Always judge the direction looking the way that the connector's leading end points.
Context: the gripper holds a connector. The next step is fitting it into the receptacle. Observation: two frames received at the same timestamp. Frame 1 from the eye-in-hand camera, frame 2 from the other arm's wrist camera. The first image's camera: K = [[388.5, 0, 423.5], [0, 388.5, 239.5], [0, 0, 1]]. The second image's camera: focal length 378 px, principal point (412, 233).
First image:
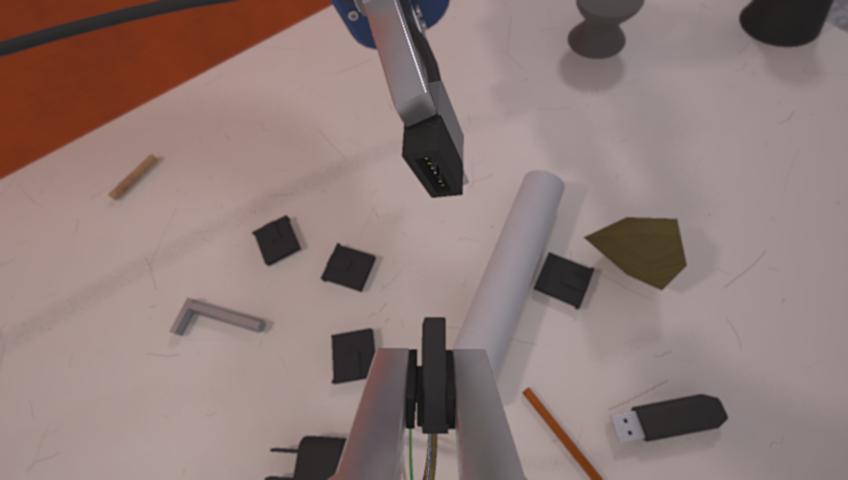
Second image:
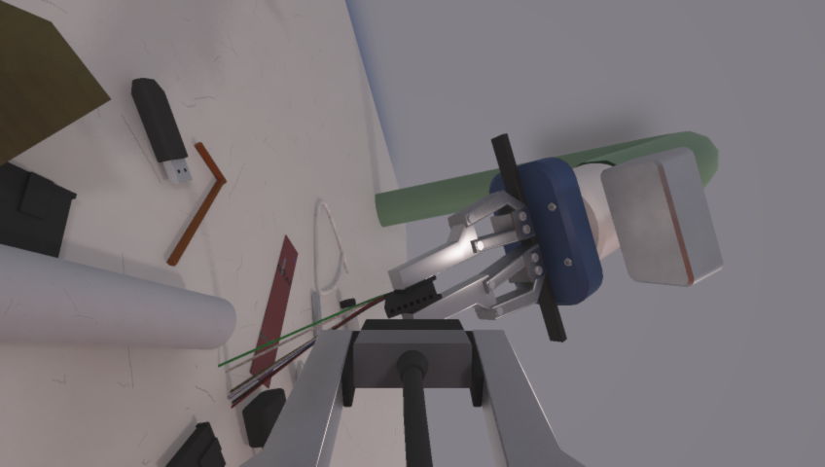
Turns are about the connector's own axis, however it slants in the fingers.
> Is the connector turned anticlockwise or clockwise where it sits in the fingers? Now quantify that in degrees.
Clockwise, 3°
